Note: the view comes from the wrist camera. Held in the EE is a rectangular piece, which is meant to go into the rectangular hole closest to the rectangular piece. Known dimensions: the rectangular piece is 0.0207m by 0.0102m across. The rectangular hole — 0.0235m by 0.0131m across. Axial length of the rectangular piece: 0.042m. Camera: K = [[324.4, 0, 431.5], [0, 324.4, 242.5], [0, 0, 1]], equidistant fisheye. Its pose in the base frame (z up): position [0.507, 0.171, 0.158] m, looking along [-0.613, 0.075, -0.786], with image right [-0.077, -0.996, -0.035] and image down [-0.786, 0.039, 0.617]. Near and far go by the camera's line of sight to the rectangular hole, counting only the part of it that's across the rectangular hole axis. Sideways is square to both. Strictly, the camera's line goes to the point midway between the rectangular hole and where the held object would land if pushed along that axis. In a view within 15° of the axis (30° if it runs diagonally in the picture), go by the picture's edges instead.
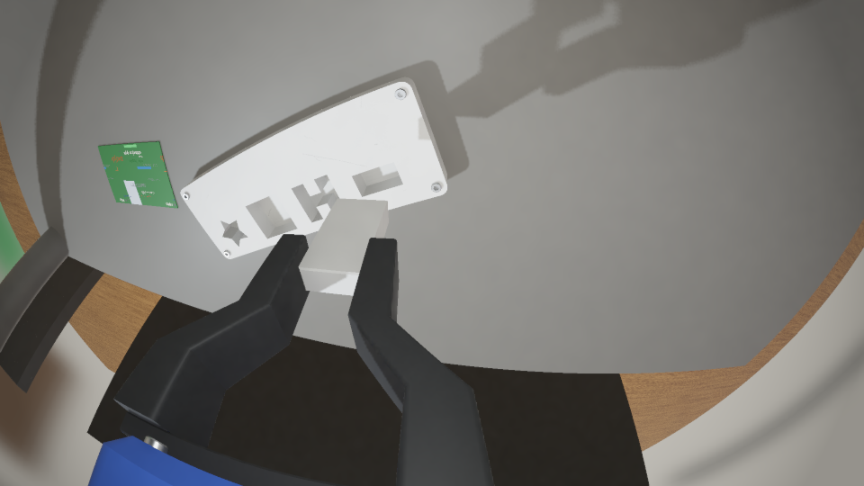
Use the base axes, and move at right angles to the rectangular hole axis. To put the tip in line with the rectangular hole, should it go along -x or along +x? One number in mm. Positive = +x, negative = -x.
-5
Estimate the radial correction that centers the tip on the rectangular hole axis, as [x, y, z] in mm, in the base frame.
[-5.1, 1.7, 0.0]
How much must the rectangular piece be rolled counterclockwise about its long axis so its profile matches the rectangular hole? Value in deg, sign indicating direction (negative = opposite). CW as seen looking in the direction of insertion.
20
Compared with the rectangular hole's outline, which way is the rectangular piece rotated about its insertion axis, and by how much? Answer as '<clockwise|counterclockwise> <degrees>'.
clockwise 20
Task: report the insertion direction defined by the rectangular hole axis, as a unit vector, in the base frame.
[0.00, 0.00, -1.00]
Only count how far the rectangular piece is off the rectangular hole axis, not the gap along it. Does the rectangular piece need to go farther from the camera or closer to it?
Farther from the camera, by 5 mm.
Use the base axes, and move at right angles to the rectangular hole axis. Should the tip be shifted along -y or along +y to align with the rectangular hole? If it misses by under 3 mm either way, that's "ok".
ok
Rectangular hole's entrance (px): [377, 180]
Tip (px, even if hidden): [363, 209]
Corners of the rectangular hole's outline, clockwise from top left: [351, 176], [393, 162], [403, 184], [362, 197]
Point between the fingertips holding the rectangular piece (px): [340, 259]
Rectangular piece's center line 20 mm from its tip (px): [350, 239]
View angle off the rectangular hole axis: 29°
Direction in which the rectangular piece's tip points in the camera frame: [0.07, -0.61, 0.79]
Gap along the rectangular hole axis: 36 mm
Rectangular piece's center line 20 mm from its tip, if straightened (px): [352, 239]
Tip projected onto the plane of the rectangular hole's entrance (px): [378, 170]
